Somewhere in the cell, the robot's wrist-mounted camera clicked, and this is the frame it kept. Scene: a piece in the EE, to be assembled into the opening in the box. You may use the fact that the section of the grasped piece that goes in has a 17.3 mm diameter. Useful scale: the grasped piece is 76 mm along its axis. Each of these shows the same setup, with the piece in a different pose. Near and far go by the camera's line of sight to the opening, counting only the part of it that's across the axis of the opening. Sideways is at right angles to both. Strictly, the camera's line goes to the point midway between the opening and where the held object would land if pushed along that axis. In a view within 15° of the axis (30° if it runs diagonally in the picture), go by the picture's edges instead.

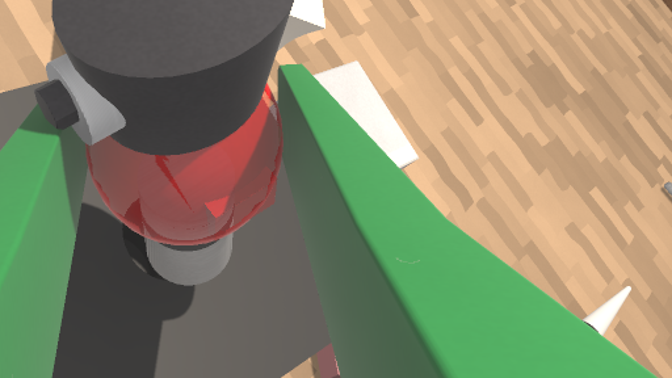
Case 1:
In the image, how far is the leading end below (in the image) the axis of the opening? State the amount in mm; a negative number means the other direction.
+4.8
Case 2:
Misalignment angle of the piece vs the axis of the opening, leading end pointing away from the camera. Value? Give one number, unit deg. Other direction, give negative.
+22
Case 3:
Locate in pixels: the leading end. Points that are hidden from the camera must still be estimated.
x=189, y=246
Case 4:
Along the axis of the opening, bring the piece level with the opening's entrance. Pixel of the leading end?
x=162, y=265
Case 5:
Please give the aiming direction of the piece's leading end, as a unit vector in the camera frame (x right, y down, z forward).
[0.01, 0.63, 0.78]

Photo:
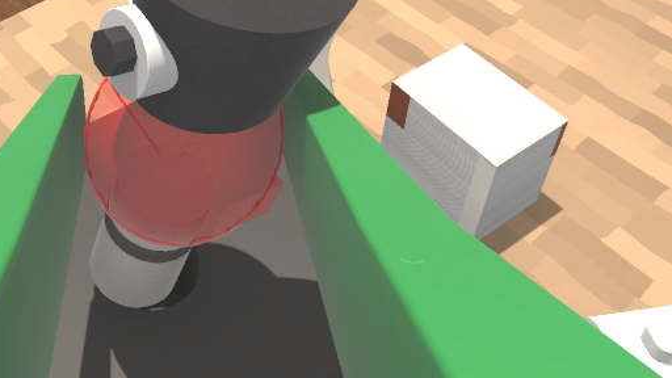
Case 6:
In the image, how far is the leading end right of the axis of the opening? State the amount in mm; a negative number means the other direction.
-3.8
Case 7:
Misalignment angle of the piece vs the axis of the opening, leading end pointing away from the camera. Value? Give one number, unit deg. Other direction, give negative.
+2
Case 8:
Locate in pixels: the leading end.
x=132, y=269
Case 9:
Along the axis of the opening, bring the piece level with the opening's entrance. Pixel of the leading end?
x=134, y=281
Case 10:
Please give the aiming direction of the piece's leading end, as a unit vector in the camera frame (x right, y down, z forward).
[-0.27, 0.72, 0.64]

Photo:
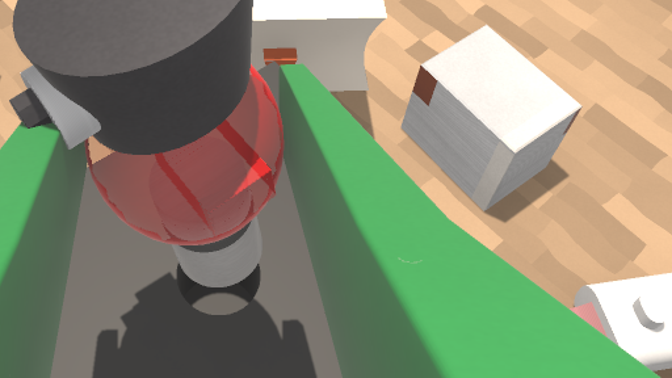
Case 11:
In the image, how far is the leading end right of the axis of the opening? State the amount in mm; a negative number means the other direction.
+0.3
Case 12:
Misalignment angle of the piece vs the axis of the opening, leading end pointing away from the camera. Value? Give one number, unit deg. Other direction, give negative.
-1
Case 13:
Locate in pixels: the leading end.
x=220, y=248
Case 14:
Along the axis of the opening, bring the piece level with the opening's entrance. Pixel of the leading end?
x=219, y=301
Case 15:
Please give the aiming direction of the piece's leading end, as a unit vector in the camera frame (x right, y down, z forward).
[0.17, 0.64, 0.75]

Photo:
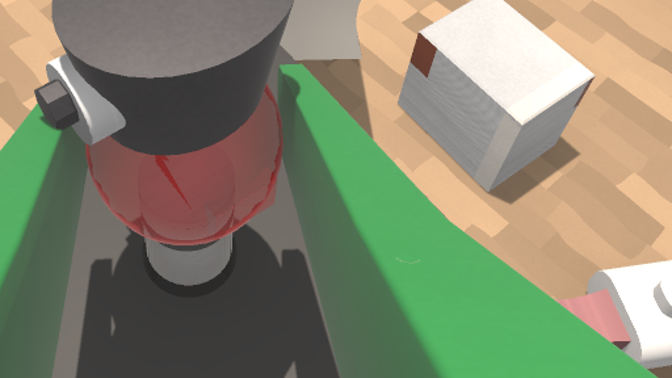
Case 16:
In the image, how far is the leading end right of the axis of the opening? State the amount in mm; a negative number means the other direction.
0.0
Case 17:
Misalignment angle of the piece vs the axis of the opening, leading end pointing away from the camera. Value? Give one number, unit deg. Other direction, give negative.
0
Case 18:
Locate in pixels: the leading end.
x=189, y=246
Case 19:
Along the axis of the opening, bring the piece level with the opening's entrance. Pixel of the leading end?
x=189, y=251
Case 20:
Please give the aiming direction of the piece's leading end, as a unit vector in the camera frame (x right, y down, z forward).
[0.01, 0.63, 0.78]

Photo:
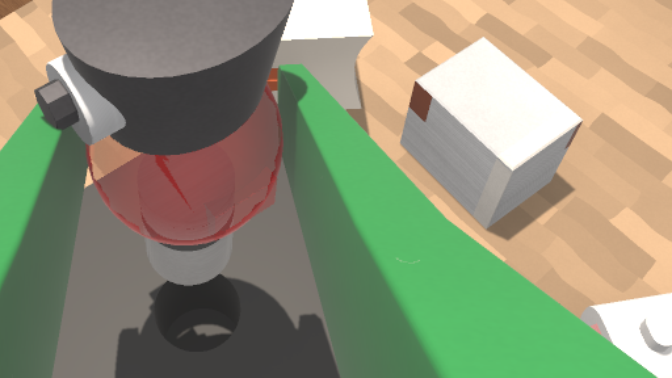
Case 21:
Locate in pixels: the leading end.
x=189, y=246
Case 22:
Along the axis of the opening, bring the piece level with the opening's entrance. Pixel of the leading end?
x=196, y=298
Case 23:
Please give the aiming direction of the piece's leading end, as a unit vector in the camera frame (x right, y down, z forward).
[0.01, 0.63, 0.78]

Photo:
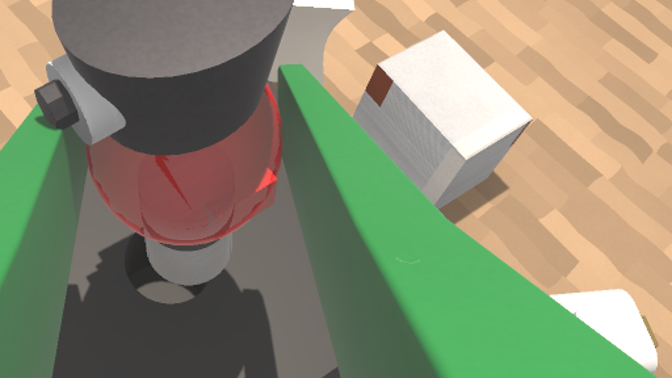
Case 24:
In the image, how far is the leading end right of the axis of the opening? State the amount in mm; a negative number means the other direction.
+3.4
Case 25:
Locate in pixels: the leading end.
x=189, y=246
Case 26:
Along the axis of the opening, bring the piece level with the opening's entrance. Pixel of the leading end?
x=181, y=274
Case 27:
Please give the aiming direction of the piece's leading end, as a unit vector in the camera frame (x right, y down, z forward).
[0.01, 0.63, 0.78]

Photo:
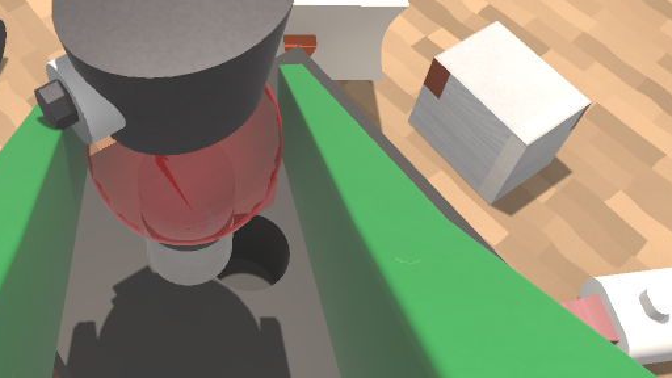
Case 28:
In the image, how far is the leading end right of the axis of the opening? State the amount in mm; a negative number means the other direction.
-12.6
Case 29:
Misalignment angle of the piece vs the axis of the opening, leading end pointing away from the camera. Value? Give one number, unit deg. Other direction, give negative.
+1
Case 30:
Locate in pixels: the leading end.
x=189, y=246
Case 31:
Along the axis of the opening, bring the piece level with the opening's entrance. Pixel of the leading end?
x=186, y=291
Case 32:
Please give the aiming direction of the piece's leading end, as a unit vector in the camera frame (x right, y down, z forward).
[0.01, 0.63, 0.78]
